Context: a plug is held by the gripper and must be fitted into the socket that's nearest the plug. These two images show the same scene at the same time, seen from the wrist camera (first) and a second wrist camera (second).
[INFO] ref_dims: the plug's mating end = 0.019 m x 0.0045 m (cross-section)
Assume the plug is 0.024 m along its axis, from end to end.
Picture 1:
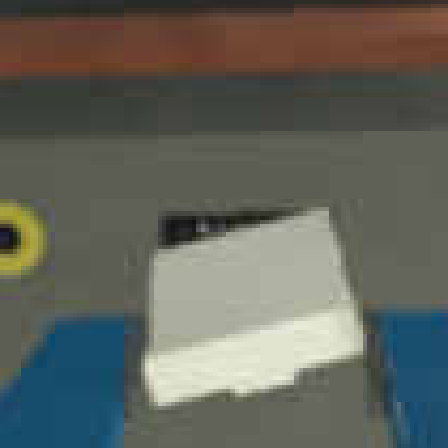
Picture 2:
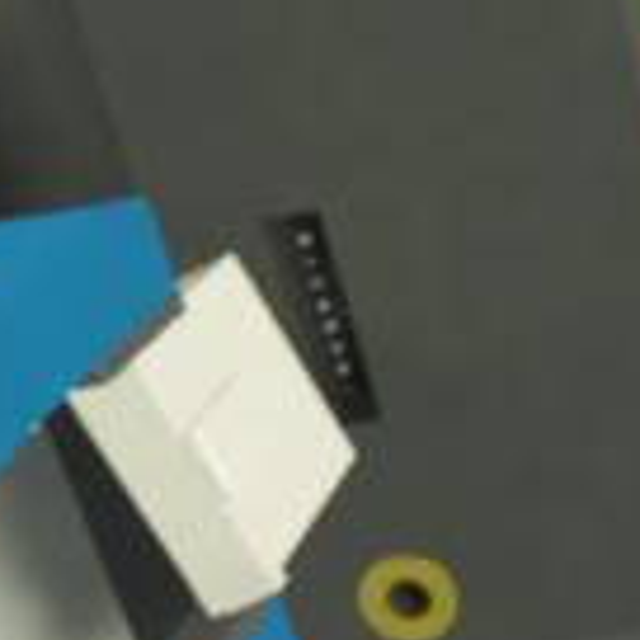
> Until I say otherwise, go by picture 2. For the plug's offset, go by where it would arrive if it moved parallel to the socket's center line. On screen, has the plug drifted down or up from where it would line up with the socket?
Down
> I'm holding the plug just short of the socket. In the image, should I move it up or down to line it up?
up
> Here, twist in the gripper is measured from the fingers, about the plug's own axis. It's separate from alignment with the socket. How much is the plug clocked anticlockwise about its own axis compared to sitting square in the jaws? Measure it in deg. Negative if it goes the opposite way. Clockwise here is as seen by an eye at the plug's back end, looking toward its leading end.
14.3
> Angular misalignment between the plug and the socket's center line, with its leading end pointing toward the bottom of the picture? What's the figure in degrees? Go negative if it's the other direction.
2.0
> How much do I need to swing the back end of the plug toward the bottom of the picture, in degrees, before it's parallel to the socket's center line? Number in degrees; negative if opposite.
2.0
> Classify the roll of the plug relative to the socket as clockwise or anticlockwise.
anticlockwise
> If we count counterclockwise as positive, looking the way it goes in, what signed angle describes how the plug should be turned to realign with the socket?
-14.3°
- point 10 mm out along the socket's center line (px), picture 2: [286, 364]
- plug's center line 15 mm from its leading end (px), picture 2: [210, 434]
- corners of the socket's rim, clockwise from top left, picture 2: [259, 219], [318, 209], [383, 420], [325, 430]
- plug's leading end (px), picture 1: [244, 248]
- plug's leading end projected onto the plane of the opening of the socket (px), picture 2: [302, 329]
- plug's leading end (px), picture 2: [270, 367]
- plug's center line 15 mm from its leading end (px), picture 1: [250, 311]
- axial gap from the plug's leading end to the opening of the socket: 8.8 mm
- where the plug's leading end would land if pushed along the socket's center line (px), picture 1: [244, 218]
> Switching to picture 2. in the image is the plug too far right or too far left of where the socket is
too far left
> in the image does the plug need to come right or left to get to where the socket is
right
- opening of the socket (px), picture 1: [248, 233]
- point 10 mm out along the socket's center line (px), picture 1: [248, 268]
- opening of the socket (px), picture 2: [322, 322]
